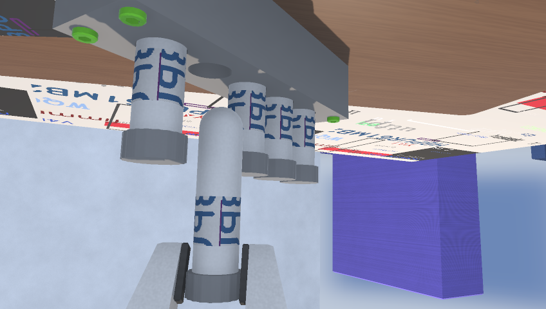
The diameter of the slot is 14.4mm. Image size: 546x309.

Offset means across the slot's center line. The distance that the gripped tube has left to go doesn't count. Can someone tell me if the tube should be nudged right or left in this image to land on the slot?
It should be nudged left.
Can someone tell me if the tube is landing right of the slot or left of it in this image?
It's landing right of it.
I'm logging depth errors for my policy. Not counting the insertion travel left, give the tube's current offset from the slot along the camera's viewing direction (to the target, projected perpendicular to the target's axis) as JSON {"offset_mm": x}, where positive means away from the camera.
{"offset_mm": -2.2}
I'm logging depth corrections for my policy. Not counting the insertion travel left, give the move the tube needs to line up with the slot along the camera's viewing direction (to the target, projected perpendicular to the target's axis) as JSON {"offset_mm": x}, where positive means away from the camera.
{"offset_mm": 2.2}
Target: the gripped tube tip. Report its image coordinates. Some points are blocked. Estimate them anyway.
[222, 107]
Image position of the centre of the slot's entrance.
[210, 71]
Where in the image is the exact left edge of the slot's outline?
[187, 69]
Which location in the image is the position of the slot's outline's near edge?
[210, 63]
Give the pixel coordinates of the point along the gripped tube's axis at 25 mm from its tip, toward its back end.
[218, 187]
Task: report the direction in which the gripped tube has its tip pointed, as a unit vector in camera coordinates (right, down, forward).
[0.02, -0.99, 0.15]
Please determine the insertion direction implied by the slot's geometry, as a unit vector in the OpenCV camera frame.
[0.02, -0.99, 0.15]
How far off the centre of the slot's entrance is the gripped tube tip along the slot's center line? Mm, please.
12.6 mm
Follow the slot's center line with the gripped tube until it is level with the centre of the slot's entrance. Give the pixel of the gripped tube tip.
[223, 69]
